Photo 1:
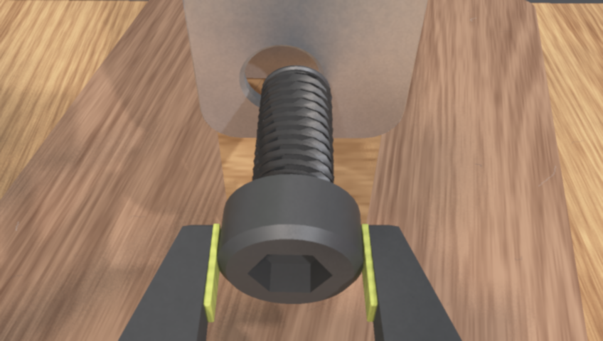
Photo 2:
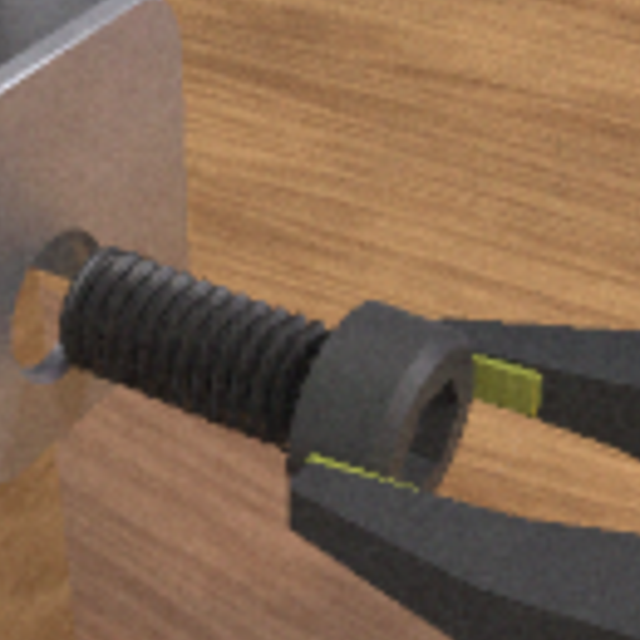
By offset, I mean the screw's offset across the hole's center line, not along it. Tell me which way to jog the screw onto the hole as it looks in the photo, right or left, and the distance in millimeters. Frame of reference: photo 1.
Left, 4.0 millimeters

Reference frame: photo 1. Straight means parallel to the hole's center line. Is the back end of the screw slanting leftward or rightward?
It slants leftward.

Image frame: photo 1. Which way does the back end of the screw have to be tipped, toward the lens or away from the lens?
Toward the lens

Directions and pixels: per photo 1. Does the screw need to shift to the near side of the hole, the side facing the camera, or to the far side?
near

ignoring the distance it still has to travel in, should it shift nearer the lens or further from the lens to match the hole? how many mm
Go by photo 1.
nearer the lens, 0.9 mm
